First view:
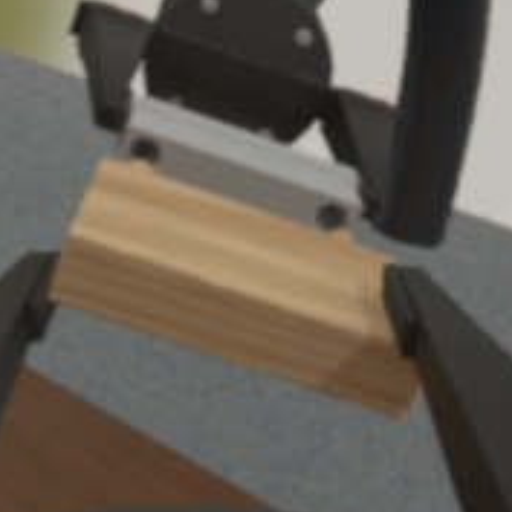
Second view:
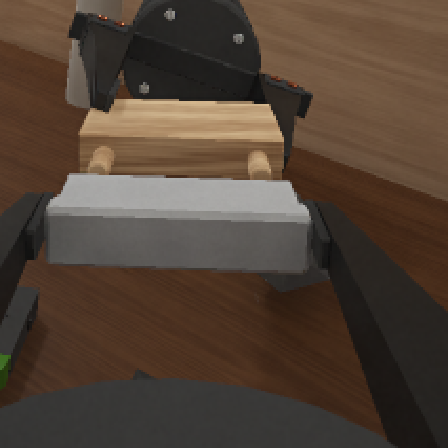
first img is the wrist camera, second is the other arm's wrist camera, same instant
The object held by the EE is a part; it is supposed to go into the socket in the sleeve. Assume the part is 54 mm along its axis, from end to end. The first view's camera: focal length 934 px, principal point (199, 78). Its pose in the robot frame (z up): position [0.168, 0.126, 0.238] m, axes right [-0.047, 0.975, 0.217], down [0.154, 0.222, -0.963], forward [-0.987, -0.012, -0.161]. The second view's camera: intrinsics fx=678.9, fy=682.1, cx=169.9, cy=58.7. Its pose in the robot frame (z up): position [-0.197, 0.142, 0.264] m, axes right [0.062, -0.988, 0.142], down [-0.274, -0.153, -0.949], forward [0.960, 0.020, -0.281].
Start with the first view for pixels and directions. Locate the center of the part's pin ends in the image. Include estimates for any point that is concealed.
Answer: (238, 207)

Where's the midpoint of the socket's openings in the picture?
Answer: (237, 188)

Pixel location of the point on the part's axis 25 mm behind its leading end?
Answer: (239, 254)

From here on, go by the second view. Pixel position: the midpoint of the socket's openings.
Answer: (179, 198)

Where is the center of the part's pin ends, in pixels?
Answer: (179, 176)

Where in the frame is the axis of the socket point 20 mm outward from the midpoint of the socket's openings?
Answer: (180, 169)

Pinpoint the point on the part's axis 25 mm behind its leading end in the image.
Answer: (180, 145)

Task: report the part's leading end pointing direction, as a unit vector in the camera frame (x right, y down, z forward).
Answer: [-0.03, 0.22, -0.98]

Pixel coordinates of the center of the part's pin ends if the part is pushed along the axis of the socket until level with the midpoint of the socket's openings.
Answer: (178, 196)

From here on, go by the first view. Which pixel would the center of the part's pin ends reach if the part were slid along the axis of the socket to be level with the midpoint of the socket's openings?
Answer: (238, 186)

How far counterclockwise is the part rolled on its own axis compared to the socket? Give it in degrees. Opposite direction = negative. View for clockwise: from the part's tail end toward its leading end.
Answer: 0

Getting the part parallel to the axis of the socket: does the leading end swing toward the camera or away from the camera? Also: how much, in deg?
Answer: 0°

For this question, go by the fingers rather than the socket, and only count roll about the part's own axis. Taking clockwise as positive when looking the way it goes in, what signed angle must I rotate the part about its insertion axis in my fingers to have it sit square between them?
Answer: -18°

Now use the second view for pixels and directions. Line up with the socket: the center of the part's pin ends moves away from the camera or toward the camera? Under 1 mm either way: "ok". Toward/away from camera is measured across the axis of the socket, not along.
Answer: ok
